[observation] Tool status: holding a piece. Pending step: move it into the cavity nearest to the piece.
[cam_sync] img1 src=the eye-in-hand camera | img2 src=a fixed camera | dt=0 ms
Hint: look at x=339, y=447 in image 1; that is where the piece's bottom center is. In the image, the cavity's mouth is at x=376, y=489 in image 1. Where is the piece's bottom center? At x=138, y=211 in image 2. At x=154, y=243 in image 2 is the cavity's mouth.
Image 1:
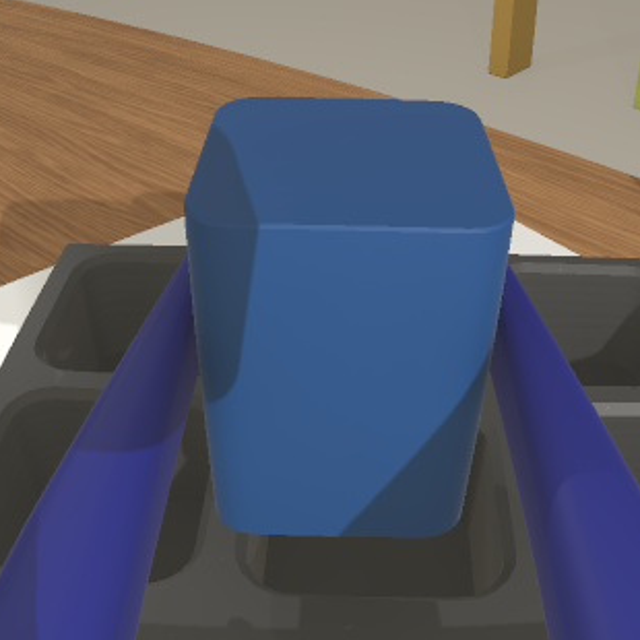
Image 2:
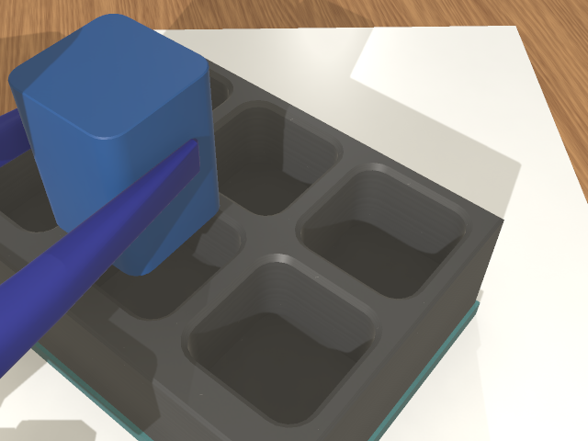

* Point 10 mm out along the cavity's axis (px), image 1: x=378, y=454
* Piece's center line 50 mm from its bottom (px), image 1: x=347, y=210
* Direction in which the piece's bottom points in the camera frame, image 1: [-0.01, 0.82, 0.57]
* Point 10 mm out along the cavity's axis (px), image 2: x=150, y=224
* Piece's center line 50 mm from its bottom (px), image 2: x=115, y=97
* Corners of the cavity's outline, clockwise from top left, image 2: x=55, y=250, x=155, y=173, x=251, y=236, x=153, y=325
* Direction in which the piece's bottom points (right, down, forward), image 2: [-0.02, 0.65, 0.76]
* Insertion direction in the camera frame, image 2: [-0.02, 0.65, 0.76]
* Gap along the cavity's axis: 9.9 mm
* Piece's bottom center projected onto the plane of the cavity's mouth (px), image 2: x=142, y=230
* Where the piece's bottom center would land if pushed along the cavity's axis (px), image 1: x=338, y=482

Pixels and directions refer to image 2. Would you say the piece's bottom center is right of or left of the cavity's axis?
Left

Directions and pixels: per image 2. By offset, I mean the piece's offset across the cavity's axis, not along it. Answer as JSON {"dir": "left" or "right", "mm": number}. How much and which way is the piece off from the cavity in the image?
{"dir": "left", "mm": 2.9}

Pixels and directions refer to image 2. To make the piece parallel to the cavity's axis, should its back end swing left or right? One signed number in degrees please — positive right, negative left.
0

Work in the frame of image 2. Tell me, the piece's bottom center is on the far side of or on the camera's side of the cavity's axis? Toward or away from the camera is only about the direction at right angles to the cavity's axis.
Far side

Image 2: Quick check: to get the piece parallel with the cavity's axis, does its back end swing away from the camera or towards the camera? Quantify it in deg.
Away, 1°
